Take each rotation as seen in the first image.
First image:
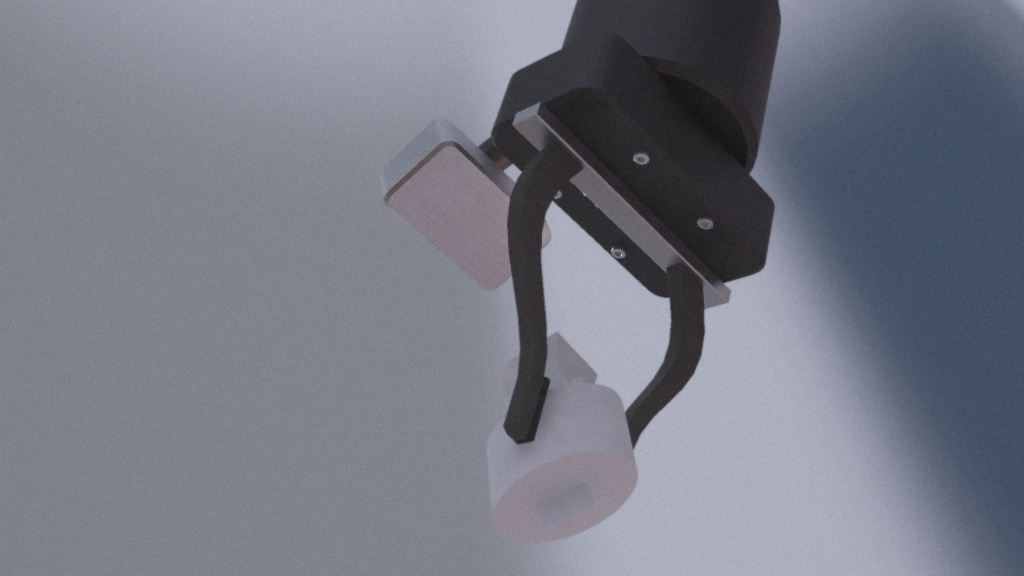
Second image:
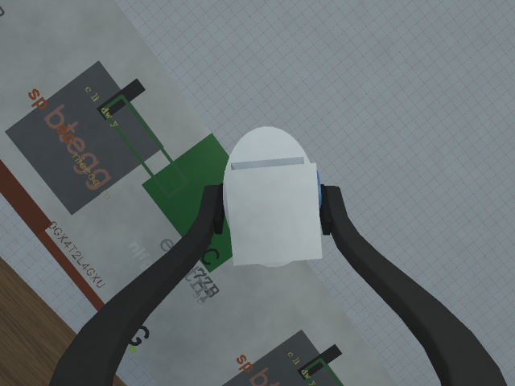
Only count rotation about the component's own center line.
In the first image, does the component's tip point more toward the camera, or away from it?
toward
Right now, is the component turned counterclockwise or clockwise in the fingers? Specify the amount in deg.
5° clockwise
